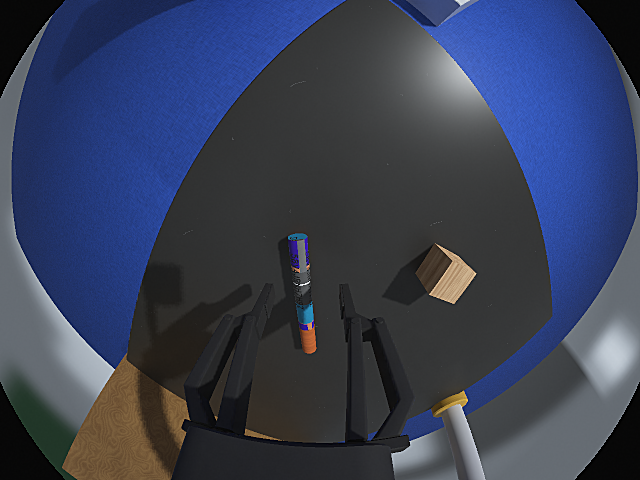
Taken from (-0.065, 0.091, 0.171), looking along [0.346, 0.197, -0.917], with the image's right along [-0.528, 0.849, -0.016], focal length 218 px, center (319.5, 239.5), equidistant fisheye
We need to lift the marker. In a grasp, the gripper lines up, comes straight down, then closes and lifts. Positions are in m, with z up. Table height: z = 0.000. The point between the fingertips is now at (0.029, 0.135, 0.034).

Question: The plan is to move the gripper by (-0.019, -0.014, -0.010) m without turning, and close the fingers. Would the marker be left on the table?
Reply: Yes.

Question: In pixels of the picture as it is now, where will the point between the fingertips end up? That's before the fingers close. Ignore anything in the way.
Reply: (303, 258)

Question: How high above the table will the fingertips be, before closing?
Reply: 0.024 m
